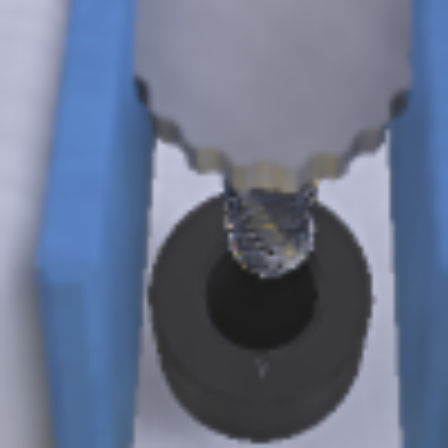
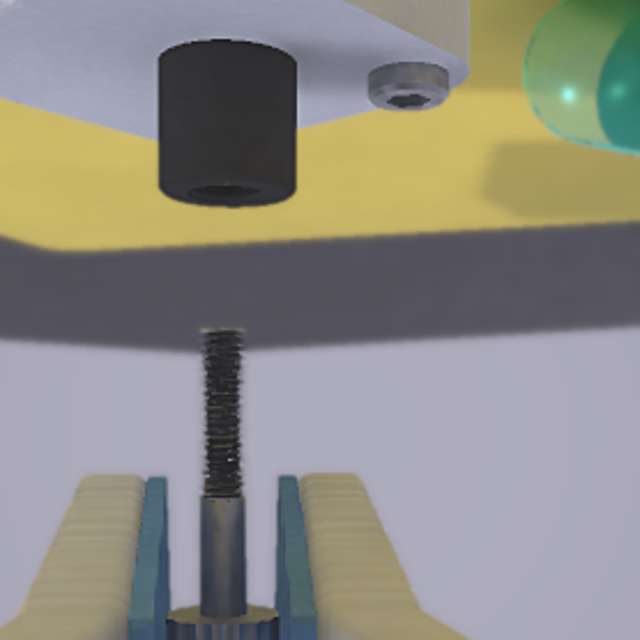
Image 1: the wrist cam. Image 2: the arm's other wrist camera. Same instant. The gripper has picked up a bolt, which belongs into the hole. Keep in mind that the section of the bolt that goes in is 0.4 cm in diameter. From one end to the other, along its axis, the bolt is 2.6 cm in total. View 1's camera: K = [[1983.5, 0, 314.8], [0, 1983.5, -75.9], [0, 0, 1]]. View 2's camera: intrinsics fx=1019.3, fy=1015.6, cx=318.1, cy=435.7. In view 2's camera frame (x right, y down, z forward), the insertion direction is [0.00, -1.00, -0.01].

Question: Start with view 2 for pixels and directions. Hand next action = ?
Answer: It's lined up and straight, so push it straight in.
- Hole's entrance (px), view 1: [260, 292]
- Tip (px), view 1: [270, 233]
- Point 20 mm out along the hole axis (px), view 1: [261, 177]
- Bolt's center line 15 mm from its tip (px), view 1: [272, 129]
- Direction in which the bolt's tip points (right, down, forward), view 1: [-0.02, 0.40, 0.92]
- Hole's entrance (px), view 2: [227, 194]
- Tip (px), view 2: [222, 329]
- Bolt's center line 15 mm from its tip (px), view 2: [222, 513]
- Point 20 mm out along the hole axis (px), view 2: [227, 441]
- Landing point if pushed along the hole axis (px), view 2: [222, 195]
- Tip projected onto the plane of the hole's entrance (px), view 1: [269, 290]
